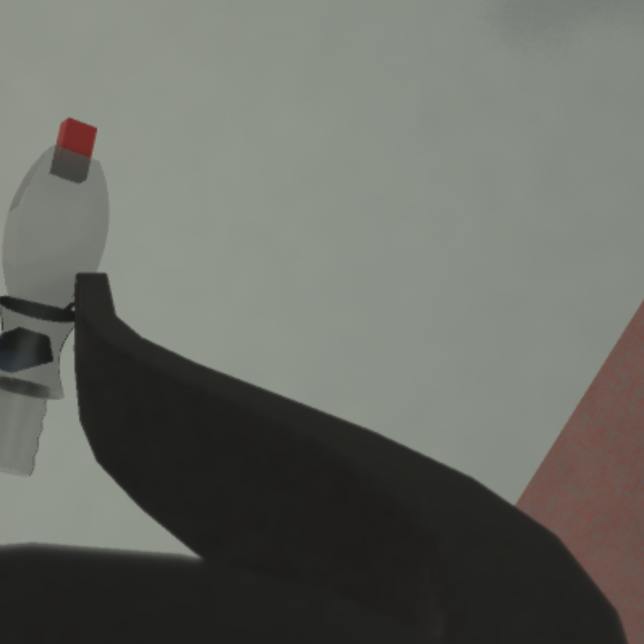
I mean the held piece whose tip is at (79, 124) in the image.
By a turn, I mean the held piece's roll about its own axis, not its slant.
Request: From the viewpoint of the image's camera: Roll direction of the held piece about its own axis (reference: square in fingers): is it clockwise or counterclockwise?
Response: clockwise

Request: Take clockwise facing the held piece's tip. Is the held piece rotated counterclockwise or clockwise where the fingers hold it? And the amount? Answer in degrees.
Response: counterclockwise, 23°

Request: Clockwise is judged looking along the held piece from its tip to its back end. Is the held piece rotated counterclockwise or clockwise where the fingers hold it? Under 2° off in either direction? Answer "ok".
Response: counterclockwise

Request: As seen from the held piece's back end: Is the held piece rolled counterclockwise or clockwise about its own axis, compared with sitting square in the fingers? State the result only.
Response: clockwise
